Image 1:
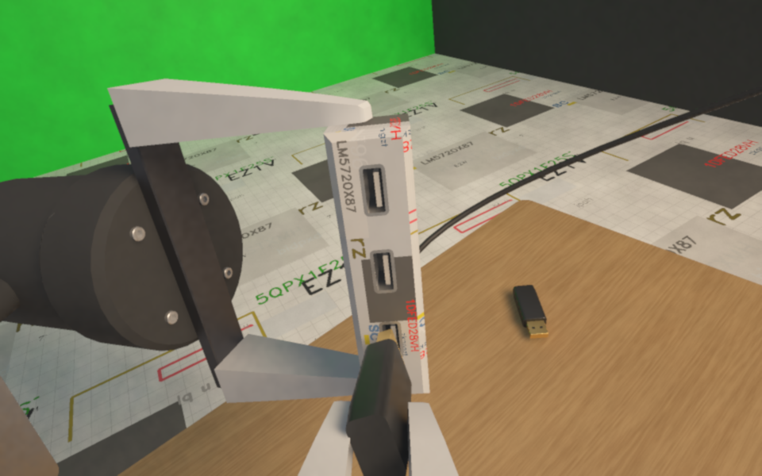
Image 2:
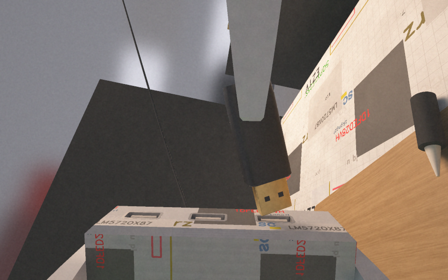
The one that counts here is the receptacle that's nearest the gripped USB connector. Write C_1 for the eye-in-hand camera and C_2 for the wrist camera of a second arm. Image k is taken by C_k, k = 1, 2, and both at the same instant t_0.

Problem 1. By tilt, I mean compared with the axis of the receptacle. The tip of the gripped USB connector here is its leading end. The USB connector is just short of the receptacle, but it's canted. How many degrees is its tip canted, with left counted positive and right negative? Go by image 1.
-4°
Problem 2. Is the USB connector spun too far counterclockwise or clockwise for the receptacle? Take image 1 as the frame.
Counterclockwise
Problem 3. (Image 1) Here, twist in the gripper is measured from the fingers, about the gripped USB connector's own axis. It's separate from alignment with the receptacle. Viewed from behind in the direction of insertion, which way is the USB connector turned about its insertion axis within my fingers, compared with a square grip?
Anticlockwise
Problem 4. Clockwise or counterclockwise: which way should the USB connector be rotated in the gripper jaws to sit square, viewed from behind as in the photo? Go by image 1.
Clockwise
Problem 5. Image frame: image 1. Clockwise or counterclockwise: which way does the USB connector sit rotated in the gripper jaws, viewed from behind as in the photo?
Counterclockwise
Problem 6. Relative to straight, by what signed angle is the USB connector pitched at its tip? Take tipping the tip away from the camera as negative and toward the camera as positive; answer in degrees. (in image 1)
-14°
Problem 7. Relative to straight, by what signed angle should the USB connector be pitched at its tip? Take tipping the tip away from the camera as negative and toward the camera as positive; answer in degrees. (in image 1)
+14°
